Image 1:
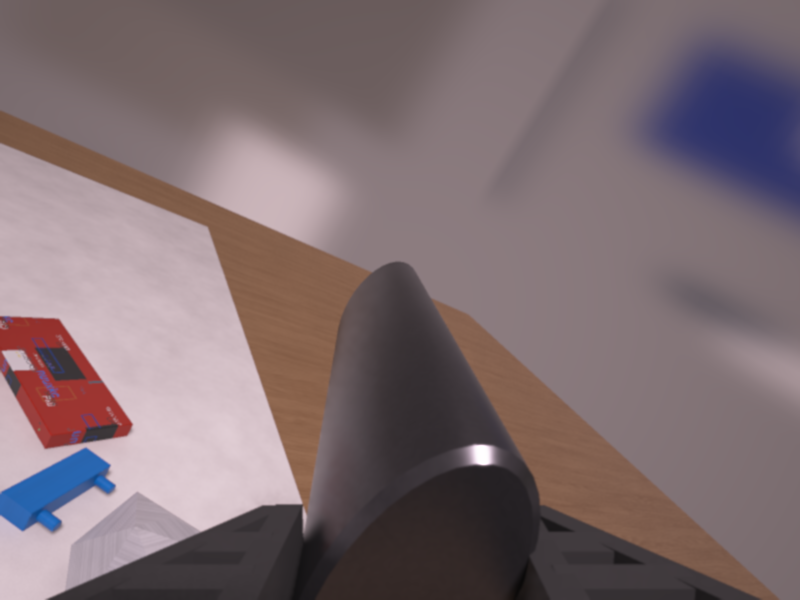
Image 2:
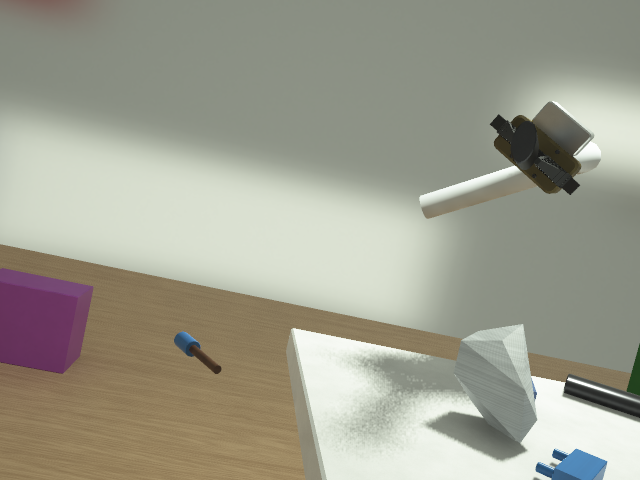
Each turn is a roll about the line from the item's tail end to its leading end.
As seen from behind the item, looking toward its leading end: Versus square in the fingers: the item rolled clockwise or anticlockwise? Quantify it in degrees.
clockwise, 31°

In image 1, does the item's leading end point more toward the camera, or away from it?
away

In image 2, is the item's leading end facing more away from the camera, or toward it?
toward

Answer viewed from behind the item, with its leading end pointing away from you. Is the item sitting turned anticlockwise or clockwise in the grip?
clockwise

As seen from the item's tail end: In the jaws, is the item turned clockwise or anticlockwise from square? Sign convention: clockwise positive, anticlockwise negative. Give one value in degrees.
31
